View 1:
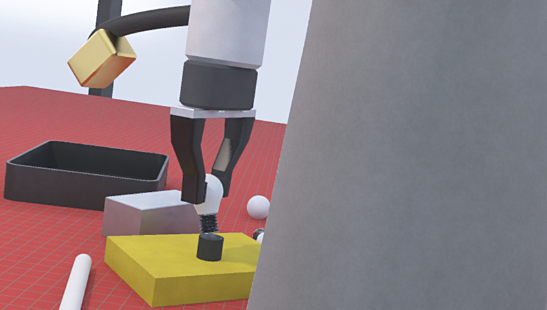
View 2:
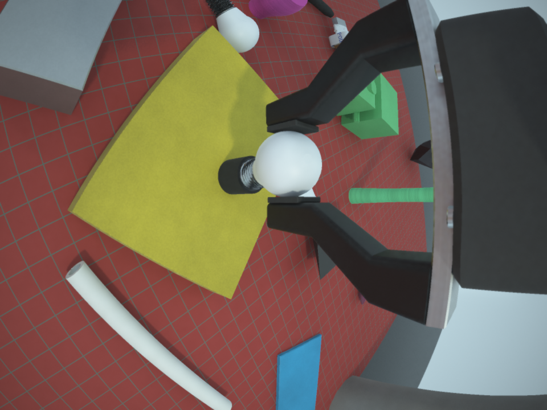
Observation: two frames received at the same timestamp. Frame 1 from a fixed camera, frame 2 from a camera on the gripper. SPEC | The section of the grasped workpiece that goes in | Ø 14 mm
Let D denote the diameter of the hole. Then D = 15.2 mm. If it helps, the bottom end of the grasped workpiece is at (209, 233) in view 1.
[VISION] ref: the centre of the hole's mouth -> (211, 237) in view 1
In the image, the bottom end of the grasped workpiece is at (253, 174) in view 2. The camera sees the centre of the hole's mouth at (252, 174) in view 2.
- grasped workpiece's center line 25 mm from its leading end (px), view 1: (206, 197)
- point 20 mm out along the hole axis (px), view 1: (215, 209)
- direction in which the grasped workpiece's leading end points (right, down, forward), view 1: [0.10, 0.99, -0.02]
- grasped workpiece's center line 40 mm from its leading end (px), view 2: (305, 159)
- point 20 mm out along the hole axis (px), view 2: (284, 171)
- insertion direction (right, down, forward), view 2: [-0.71, 0.00, 0.71]
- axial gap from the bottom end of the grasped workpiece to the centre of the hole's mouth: 2 mm
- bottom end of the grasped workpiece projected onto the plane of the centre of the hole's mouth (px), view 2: (249, 174)
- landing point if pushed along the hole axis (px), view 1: (209, 236)
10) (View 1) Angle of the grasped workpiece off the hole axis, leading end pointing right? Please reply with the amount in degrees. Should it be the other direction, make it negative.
13
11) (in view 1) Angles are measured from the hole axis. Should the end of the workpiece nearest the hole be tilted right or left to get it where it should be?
left
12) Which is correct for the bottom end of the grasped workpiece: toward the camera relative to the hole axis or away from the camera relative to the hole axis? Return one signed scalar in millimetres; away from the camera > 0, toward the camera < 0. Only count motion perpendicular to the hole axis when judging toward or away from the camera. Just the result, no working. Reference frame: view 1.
1
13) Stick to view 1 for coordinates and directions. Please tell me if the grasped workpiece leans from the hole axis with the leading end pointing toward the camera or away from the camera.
toward
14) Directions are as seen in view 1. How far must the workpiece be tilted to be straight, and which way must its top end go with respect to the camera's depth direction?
10 degrees, top end toward the camera
